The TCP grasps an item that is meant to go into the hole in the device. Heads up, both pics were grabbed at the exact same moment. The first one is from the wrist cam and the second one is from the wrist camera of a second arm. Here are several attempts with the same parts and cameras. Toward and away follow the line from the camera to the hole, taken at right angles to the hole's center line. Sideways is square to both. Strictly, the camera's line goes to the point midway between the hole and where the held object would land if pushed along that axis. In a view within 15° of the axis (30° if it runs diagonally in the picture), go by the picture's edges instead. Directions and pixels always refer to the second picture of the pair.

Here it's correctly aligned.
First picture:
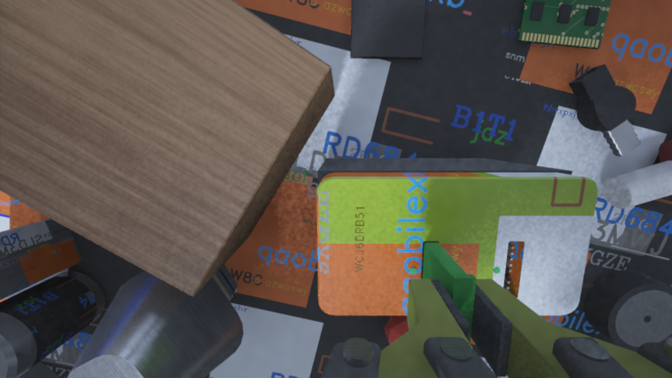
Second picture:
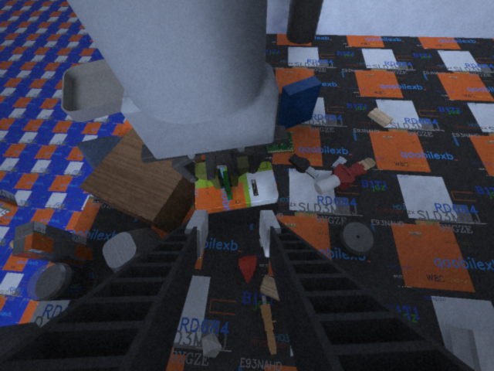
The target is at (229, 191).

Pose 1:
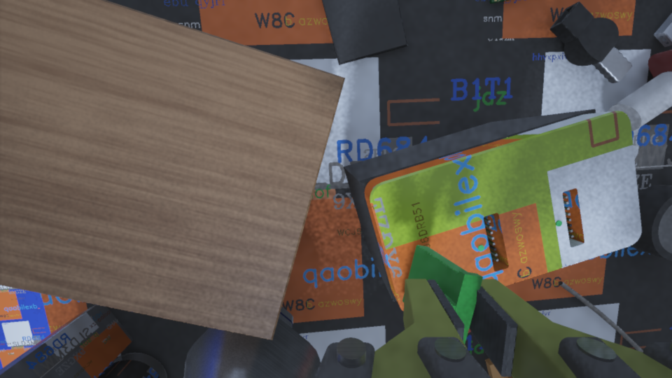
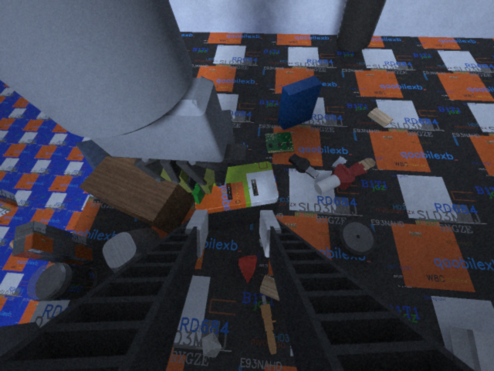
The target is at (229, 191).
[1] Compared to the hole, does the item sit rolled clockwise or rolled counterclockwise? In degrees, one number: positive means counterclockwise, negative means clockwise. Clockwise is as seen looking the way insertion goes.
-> -30
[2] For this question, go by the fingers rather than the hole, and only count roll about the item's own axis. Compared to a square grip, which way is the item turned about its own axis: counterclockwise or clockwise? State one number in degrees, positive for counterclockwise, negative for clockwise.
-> -13
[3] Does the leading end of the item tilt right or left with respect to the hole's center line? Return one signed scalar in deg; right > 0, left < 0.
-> -7
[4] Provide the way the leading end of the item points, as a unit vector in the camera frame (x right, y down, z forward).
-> [-0.11, 0.47, 0.87]

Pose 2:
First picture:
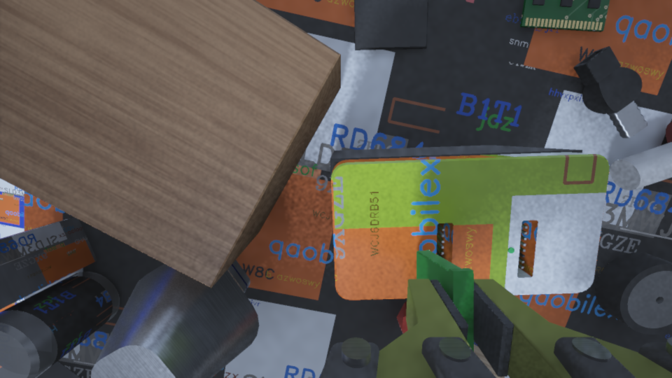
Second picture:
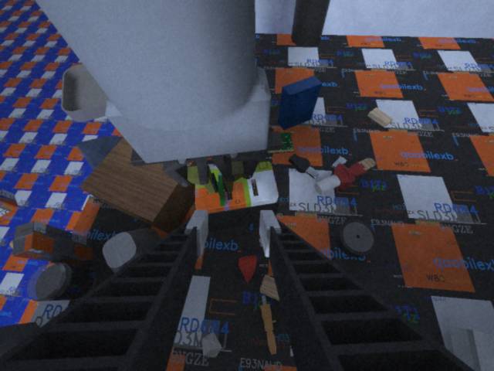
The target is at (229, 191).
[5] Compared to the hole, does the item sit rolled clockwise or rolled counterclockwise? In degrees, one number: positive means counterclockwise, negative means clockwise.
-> -2
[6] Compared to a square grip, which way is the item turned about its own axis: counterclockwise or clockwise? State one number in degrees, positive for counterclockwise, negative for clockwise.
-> 0
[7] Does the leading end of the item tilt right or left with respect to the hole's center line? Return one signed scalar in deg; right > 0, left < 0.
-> -7
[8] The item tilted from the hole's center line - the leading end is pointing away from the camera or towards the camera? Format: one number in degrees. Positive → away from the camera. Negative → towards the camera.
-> -9
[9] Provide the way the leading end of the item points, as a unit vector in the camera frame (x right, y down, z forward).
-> [-0.06, 0.61, 0.79]
